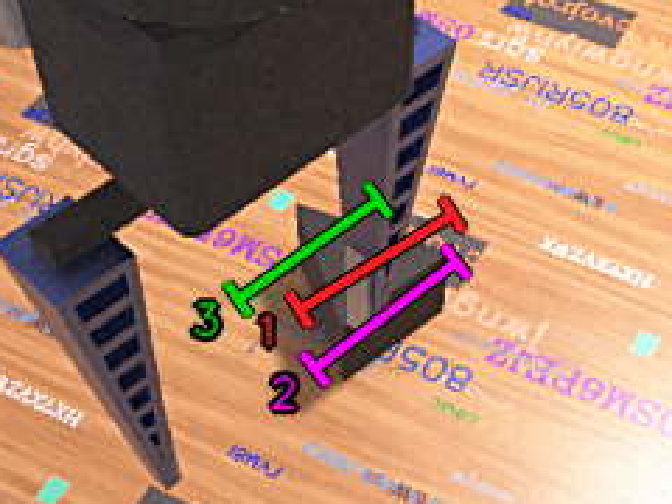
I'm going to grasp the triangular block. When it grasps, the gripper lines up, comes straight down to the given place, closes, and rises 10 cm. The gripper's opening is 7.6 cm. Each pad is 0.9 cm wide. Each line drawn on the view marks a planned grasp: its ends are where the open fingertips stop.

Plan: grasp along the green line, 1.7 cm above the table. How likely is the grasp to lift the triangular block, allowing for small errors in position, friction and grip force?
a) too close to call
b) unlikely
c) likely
c
